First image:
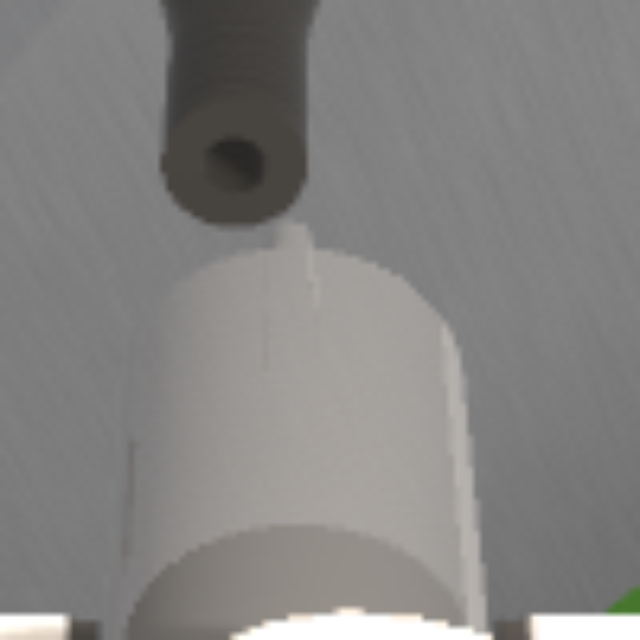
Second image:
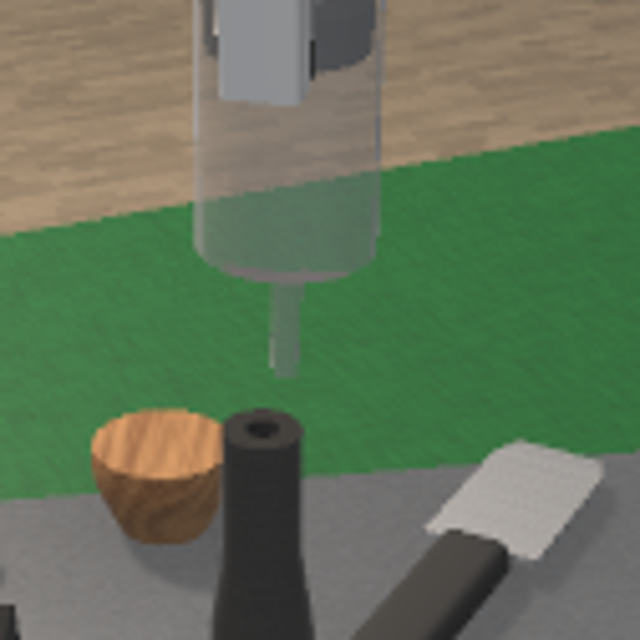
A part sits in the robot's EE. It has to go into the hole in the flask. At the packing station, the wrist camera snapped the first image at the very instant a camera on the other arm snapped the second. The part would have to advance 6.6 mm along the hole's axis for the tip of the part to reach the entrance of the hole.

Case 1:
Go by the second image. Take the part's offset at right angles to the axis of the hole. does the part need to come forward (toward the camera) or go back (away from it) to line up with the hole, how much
forward, 4 mm
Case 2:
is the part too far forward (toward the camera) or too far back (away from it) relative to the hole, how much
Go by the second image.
too far back, 4 mm
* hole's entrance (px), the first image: (234, 165)
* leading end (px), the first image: (289, 240)
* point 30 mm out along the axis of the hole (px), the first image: (227, 409)
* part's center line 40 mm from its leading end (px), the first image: (295, 602)
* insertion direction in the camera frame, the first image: [0.00, -0.66, 0.75]
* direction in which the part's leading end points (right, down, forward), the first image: [-0.01, -0.66, 0.75]
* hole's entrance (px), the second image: (262, 428)
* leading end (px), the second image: (285, 372)
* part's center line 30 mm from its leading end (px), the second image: (287, 161)
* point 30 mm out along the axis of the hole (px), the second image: (262, 221)
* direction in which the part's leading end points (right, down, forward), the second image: [-0.05, 0.83, 0.55]
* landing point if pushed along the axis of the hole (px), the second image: (285, 416)
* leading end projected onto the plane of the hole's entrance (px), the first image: (289, 191)
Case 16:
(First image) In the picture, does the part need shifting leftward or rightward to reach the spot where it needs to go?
It needs shifting leftward.
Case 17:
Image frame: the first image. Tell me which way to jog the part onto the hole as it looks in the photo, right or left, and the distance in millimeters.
Left, 4 millimeters
